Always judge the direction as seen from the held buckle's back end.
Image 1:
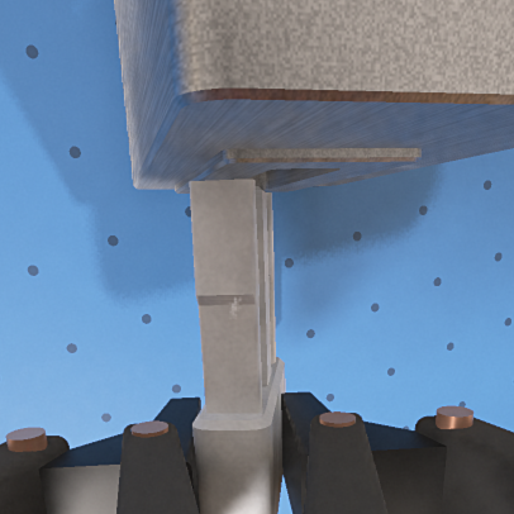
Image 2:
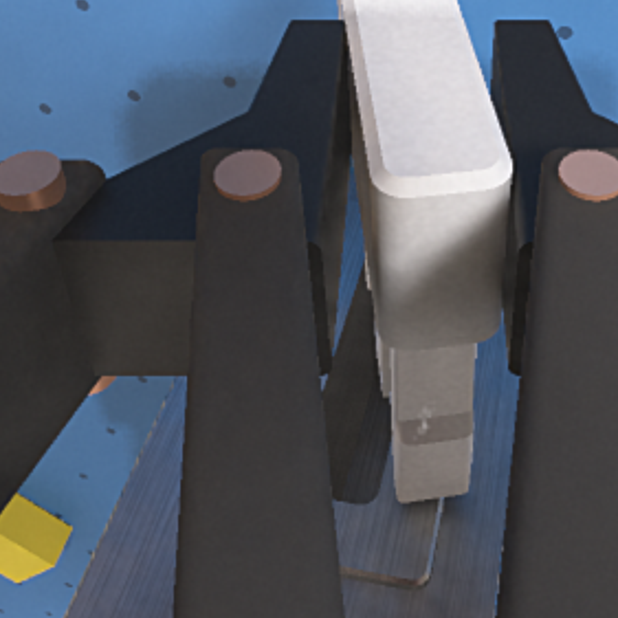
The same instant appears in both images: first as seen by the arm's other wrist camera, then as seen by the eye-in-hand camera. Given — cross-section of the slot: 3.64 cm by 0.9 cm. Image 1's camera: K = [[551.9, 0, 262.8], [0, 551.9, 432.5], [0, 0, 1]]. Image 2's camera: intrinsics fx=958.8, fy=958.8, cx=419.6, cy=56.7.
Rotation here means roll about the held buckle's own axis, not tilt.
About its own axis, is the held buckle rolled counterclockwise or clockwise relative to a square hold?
Counterclockwise
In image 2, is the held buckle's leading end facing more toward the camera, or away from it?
Away
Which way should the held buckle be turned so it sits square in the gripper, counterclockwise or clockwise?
Clockwise
